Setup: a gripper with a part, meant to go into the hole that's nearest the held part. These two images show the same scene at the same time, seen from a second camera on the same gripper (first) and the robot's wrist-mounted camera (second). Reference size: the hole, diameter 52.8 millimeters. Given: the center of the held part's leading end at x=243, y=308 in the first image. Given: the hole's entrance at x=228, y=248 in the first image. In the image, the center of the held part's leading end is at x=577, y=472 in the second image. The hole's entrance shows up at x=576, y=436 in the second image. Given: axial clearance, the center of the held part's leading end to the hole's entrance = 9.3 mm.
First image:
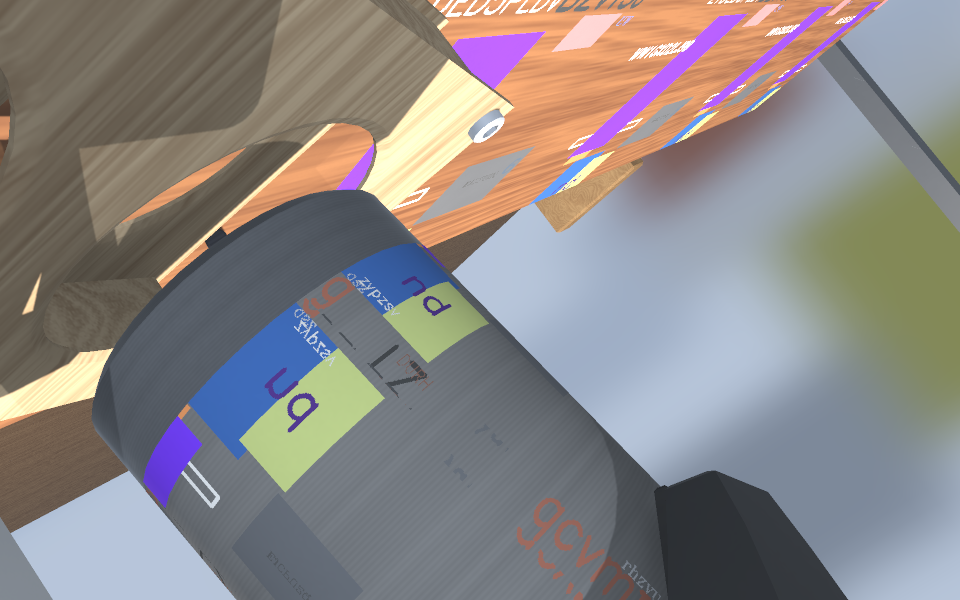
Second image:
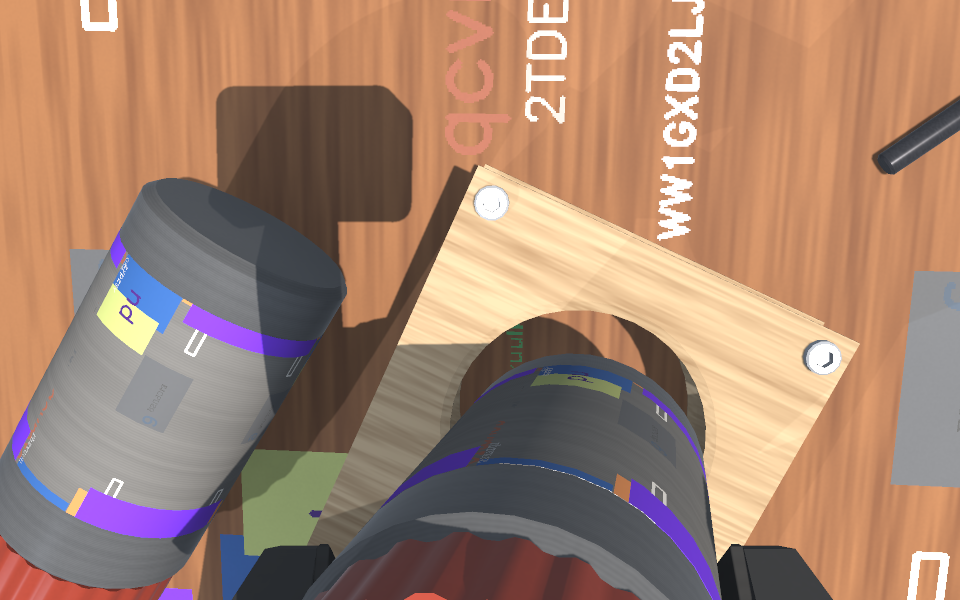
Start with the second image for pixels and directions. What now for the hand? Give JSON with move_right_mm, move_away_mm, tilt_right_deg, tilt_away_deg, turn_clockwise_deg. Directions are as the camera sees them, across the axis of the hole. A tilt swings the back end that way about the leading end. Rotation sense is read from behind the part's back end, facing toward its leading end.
{"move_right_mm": 0.6, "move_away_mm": -4.0, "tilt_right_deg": 8, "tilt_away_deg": 3, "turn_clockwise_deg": 0}
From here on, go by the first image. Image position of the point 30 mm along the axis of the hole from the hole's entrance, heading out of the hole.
x=347, y=417
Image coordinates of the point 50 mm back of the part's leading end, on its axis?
x=491, y=582
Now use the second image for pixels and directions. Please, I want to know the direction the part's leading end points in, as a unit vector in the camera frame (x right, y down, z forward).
[0.23, -0.14, 0.96]
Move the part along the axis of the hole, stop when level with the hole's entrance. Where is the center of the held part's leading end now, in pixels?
x=575, y=455
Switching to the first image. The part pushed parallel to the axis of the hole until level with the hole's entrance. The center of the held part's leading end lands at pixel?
x=206, y=255
